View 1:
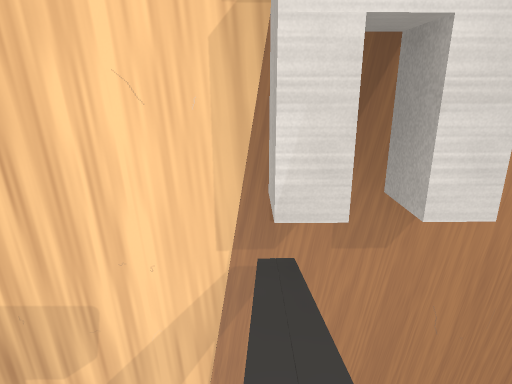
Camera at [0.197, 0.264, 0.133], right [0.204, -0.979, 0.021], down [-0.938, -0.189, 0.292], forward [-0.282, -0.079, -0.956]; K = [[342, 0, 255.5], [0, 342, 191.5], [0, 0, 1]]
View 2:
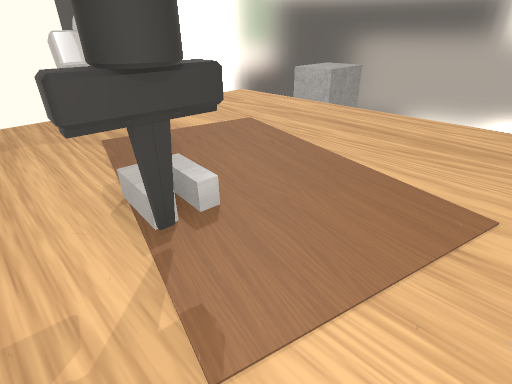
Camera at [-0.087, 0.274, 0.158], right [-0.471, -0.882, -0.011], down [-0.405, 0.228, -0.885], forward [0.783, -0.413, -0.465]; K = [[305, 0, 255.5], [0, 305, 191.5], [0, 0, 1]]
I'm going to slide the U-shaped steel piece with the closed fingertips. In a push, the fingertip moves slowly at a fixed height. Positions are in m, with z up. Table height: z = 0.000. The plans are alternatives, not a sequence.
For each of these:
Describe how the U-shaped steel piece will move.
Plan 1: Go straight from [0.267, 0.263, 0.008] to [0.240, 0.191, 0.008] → It slides, and turns clockwise by about 20° (seen from above).
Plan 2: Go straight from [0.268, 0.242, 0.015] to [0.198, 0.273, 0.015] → It slides, and turns counterclockwise by about 35° (seen from above).
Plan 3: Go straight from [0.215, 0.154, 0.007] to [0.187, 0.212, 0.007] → It slides, and turns clockwise by about 30° (seen from above).
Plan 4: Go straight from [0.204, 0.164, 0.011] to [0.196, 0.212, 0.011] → It slides, and turns clockwise by about 20° (seen from above).
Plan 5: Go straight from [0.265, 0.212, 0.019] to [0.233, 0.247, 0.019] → It slides, and turns counterclockwise by about 15° (seen from above).
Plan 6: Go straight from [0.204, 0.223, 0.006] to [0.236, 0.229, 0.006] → It slides along with almost no turn.
